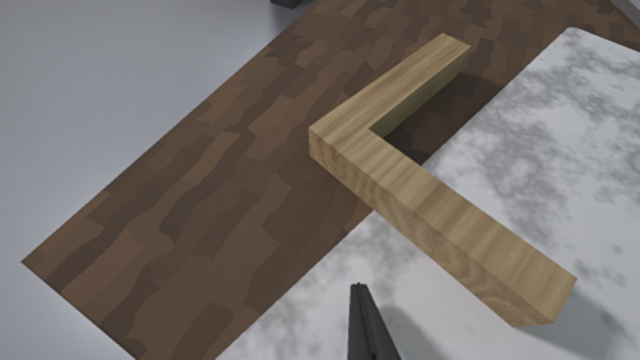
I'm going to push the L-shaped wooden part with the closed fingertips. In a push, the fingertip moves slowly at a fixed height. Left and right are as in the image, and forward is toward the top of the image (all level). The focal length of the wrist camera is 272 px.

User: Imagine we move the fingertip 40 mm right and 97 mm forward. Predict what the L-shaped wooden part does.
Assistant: It slides along with almost no turn.

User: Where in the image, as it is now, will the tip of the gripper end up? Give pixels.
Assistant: (404, 146)

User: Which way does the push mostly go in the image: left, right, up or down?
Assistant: up

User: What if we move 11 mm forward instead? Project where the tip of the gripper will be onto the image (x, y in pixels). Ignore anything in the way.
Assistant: (356, 269)

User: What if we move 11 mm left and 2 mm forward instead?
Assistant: (336, 287)
